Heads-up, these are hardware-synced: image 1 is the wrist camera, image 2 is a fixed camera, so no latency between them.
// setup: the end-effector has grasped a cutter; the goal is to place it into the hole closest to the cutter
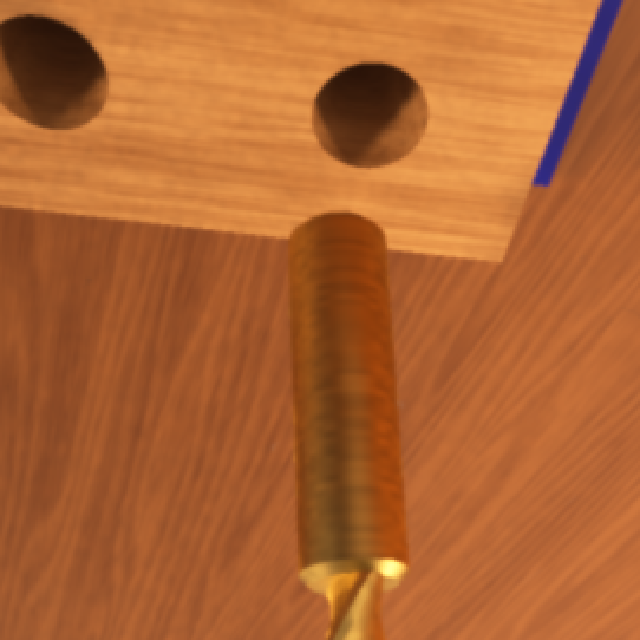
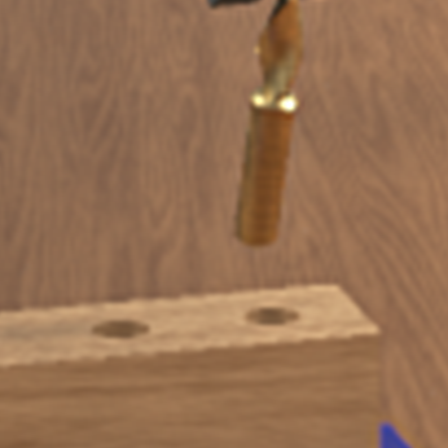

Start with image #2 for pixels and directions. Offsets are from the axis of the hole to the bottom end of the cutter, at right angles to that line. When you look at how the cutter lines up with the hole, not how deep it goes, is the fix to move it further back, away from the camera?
Yes
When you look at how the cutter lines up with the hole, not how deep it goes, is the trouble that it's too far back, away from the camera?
No
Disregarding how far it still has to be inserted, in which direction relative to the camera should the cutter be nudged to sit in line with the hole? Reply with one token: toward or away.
away
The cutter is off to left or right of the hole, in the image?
Left
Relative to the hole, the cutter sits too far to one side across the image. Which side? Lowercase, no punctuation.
left
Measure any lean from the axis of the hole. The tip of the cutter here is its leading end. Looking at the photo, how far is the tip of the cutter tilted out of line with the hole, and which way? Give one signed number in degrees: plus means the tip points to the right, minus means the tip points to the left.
-7°
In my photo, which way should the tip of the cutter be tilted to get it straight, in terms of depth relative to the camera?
Toward the camera
